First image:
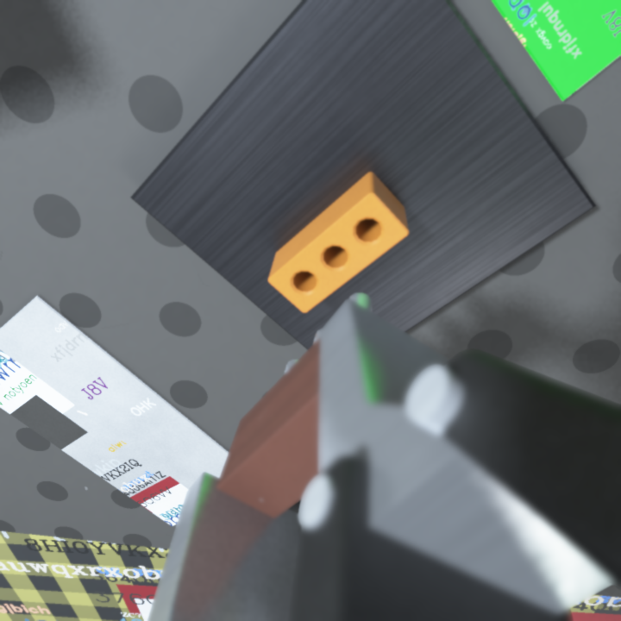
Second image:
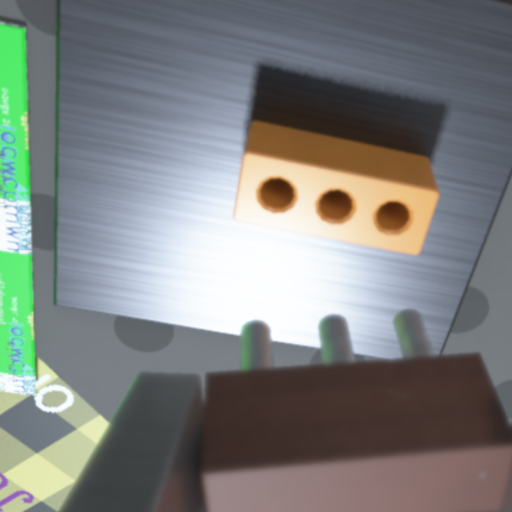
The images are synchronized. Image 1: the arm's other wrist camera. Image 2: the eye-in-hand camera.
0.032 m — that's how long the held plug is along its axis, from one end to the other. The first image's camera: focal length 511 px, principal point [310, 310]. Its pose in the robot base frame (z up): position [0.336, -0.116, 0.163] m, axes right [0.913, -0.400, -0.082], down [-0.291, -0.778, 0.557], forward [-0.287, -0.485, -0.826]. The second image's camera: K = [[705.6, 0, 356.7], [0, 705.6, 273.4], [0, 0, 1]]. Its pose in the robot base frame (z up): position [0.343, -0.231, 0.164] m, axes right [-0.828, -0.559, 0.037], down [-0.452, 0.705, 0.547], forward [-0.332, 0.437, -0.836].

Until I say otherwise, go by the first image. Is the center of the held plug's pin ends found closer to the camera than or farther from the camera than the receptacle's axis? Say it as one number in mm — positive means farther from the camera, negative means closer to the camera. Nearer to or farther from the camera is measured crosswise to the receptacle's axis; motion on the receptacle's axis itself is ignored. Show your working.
The first image: leading end at [326, 337], receptacle at [335, 258]
The second image: leading end at [332, 325], receptacle at [335, 206]
Let g be the gap along the axis, d the offset away from the first image's camera, and s the offset to the right in the first image
s ≈ -0.4 mm
In the first image it looks 16.8 mm out along the axis: 0.47 g + 0.88 d = 16.8
In the second image it looks 18.6 mm out along the axis: 0.47 g - 0.43 d - 0.77 s = 18.6
Solving: g = 37.9 mm, d = -1.1 mm
So: -1.1

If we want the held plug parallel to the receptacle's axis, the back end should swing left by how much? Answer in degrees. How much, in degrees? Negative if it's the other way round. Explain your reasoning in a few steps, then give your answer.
Leading end at [326, 337]
30 mm back along its center line: [300, 452]
If it were straight, that would be at [316, 446]
The difference has a component of 15.9 px left
At about 6.01 px/mm, that's 15.9 / 6.01 = 2.6 mm
Its back end leans asin(2.6 / 30) = 5° that way, so its leading end points right
So: -5

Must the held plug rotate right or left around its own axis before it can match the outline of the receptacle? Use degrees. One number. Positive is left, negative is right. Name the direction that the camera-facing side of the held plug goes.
-12

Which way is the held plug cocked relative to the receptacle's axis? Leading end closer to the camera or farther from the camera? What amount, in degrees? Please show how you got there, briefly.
Leading end at [326, 337]
30 mm back along its center line: [300, 452]
If it were straight, that would be at [316, 446]
The difference has a component of 8.5 px farther from the camera
At about 4.06 px/mm, that's 8.5 / 4.06 = 2.1 mm
Its back end leans asin(2.1 / 30) = 4° that way, so its leading end points closer to the camera
So: closer, 4 deg
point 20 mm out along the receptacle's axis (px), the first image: [332, 296]
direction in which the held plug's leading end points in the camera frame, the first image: [0.17, -0.60, 0.78]
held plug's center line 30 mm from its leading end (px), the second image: [360, 480]
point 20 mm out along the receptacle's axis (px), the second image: [337, 259]
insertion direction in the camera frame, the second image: [-0.04, -0.55, 0.84]
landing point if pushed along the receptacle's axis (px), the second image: [331, 210]
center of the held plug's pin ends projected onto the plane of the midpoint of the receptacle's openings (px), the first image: [334, 253]

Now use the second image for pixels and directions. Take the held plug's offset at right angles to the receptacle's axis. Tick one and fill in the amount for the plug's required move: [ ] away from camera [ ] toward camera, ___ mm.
Toward camera, 1.0 mm

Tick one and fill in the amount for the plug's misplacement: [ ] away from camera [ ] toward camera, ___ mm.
Away from camera, 1.0 mm
